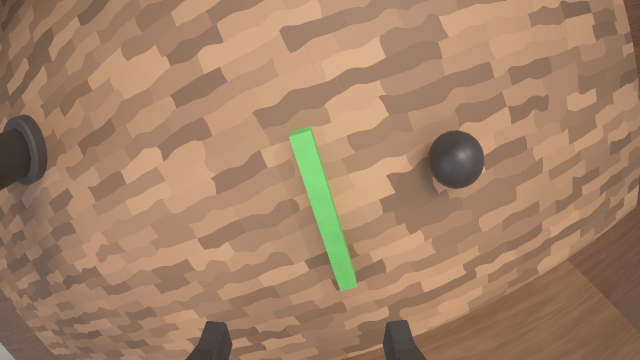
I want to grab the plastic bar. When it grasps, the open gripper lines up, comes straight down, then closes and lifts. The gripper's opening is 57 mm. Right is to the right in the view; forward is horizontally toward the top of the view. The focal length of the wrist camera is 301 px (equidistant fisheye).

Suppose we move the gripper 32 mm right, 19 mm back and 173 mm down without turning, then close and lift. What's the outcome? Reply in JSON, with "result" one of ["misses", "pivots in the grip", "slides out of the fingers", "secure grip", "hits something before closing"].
{"result": "hits something before closing"}

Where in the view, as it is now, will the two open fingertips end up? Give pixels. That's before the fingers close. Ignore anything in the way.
(316, 197) and (379, 196)

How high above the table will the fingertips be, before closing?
14 mm

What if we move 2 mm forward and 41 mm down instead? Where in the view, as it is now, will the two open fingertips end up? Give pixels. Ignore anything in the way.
(249, 266) and (369, 264)

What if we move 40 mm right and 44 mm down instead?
(332, 267) and (443, 260)
